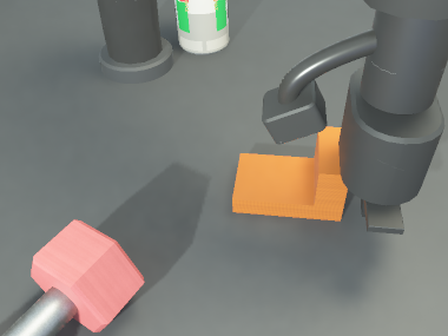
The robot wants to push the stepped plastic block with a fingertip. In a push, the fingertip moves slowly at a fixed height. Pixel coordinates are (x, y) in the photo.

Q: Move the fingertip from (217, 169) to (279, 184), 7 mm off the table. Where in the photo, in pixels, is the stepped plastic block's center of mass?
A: (303, 178)

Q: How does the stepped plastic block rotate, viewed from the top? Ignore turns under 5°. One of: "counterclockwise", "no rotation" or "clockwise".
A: no rotation
